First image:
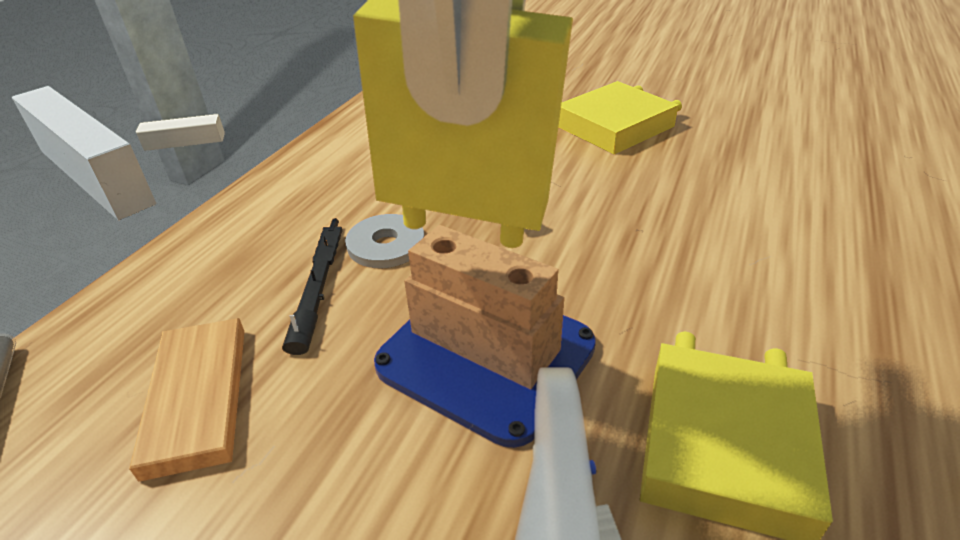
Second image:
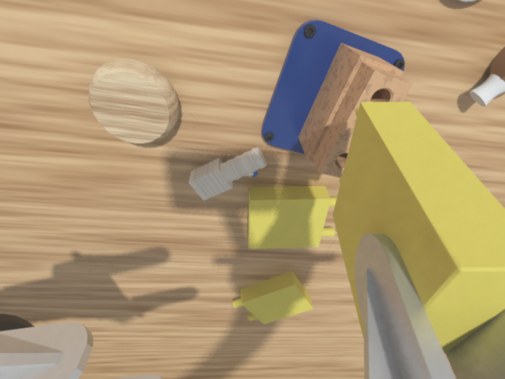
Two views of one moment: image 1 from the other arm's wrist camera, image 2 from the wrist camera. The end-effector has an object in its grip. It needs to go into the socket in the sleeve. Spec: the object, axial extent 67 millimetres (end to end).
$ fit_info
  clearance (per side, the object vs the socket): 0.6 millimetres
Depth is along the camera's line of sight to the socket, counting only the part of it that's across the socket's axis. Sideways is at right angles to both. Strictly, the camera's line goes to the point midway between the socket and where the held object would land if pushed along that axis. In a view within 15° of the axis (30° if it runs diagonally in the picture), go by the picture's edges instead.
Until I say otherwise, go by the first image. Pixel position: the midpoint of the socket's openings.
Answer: (481, 259)
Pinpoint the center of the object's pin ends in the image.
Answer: (462, 232)
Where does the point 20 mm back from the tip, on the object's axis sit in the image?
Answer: (462, 179)
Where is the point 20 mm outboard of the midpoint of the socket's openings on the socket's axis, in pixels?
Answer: (479, 209)
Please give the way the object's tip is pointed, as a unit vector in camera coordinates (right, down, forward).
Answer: [-0.03, 0.70, 0.71]
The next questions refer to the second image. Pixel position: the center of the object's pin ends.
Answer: (355, 147)
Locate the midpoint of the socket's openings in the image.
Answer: (361, 132)
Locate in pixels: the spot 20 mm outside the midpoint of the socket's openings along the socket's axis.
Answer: (380, 156)
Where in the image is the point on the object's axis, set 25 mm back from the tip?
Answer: (375, 193)
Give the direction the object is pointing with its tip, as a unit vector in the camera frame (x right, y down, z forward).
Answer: [0.01, -0.68, 0.74]
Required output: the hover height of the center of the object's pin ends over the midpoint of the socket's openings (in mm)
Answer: 17.4 mm
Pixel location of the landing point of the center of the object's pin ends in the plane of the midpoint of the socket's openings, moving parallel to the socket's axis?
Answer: (341, 127)
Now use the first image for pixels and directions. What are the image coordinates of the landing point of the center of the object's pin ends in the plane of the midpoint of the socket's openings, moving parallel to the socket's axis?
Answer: (465, 275)
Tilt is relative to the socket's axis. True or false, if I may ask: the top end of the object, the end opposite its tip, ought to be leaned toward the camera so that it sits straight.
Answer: False
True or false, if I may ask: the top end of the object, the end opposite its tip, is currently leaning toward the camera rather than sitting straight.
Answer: True
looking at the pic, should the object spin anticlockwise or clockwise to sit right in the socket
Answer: clockwise
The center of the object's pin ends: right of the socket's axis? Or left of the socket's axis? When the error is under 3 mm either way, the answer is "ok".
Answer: Left
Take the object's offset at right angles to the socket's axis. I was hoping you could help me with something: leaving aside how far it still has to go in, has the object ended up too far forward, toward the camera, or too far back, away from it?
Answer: forward
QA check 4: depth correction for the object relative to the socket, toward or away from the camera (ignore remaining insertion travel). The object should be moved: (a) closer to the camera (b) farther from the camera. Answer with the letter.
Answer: b
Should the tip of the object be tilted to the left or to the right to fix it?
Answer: The tip should be tilted to the right.
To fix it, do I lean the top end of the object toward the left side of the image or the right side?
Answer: Left side
